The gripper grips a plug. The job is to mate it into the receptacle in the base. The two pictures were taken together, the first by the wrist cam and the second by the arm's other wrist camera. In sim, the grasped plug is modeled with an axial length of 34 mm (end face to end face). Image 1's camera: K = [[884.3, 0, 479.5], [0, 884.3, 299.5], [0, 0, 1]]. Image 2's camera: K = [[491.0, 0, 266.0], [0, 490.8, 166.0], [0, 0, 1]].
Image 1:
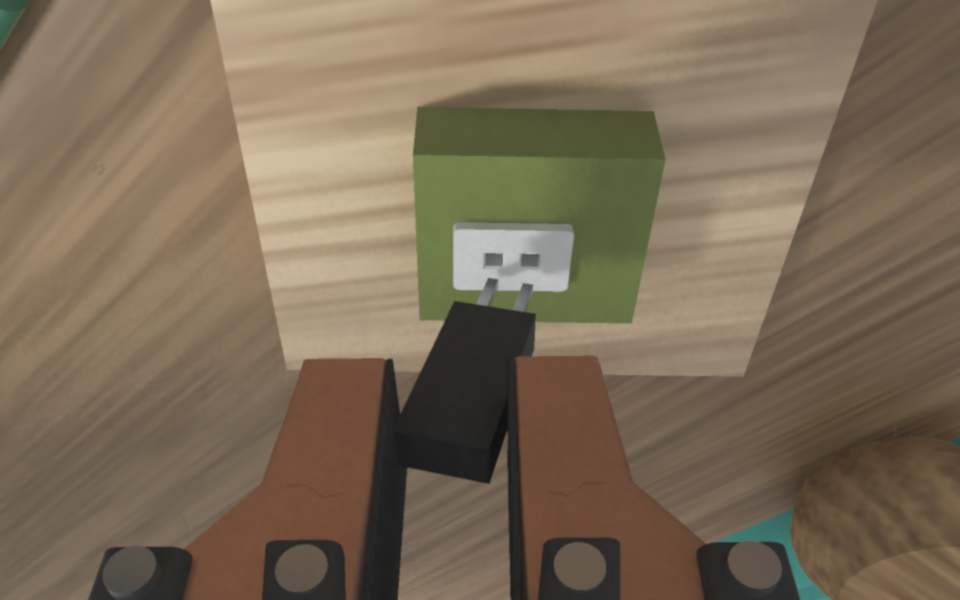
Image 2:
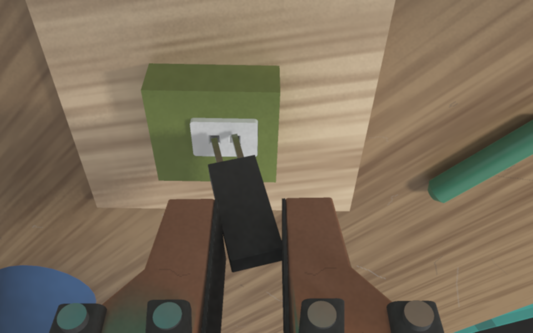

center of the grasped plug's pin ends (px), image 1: (510, 285)
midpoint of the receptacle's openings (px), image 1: (512, 261)
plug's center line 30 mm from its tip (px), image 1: (451, 431)
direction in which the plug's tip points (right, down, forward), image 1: [0.25, -0.58, 0.77]
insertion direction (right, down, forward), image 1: [0.00, -0.71, 0.71]
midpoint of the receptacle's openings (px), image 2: (224, 139)
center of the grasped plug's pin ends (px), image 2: (224, 138)
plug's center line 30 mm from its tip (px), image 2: (252, 243)
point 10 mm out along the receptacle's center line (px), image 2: (222, 167)
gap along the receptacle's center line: 2 mm
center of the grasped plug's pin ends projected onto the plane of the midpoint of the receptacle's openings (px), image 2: (224, 132)
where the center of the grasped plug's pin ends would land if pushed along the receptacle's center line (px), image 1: (510, 274)

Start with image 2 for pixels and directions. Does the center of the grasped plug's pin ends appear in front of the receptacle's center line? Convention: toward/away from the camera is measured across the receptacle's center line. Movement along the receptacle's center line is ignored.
yes

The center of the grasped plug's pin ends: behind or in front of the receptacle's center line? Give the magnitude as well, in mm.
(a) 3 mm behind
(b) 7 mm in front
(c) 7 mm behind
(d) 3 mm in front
d

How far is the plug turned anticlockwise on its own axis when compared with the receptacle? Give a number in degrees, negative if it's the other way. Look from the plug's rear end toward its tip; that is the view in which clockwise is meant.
2

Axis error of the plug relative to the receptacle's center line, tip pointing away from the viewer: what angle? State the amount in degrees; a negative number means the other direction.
-6

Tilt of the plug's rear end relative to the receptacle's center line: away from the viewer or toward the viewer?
away

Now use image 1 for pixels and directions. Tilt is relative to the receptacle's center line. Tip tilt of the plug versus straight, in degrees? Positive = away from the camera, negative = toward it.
+9°

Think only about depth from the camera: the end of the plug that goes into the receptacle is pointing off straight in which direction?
Away from the camera

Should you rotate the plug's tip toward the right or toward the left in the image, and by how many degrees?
Toward the left, 14°

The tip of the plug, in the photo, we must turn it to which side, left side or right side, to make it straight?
left
